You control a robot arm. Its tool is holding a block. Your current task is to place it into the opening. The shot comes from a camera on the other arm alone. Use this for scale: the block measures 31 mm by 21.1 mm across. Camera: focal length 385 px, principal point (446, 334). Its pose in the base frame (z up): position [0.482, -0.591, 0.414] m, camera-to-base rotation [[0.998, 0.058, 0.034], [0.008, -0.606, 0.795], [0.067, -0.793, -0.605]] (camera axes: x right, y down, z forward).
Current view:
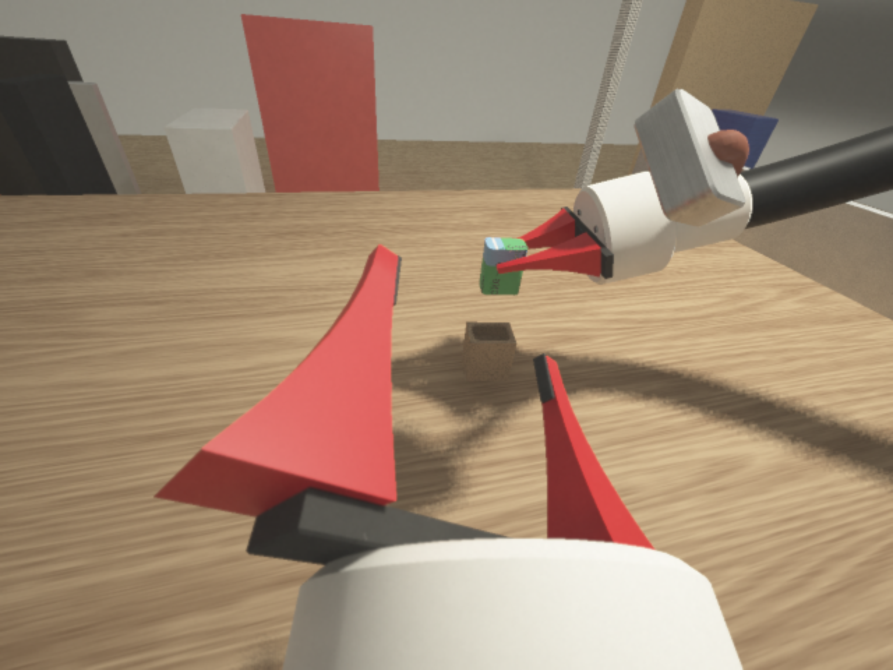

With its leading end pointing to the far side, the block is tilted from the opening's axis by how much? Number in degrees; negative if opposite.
-0.3

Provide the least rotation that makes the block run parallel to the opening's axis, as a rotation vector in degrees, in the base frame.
[0, 0, 0]

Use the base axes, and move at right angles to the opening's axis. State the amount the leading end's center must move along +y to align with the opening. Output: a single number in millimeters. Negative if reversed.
0.0

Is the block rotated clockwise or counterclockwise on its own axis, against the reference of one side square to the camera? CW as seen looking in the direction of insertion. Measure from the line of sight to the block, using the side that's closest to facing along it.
counterclockwise

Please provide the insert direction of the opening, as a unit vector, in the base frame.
[0.00, 0.00, -1.00]

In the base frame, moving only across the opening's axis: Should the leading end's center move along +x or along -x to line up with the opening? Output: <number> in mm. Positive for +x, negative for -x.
-0.1
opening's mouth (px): (490, 331)
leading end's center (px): (498, 288)
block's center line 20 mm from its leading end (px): (502, 267)
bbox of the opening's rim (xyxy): [471, 324, 510, 339]
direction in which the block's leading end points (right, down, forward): [-0.07, 0.80, 0.60]
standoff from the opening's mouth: 45.0 mm
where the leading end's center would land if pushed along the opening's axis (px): (491, 331)
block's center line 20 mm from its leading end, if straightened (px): (502, 267)
